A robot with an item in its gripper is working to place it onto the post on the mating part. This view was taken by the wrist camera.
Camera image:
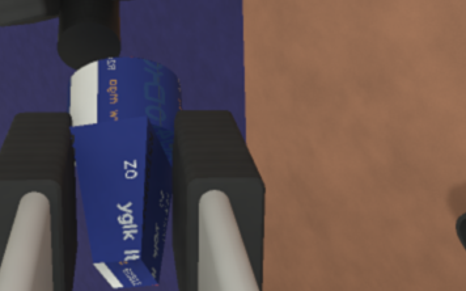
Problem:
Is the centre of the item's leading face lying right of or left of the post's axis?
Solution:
right
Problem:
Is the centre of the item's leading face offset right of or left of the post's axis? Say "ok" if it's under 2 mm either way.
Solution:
right
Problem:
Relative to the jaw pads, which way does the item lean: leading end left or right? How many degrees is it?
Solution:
0°
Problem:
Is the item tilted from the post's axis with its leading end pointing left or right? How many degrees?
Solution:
0°
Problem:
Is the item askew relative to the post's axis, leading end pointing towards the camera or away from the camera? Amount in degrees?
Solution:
15° towards
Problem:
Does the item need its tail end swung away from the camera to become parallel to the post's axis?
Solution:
no
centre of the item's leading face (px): (123, 88)
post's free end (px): (89, 48)
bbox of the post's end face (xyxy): [57, 22, 120, 72]
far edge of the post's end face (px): (89, 72)
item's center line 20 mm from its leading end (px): (125, 191)
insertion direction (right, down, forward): [0.00, -0.62, 0.78]
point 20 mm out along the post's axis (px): (87, 122)
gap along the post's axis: 11.1 mm
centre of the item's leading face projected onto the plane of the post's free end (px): (122, 49)
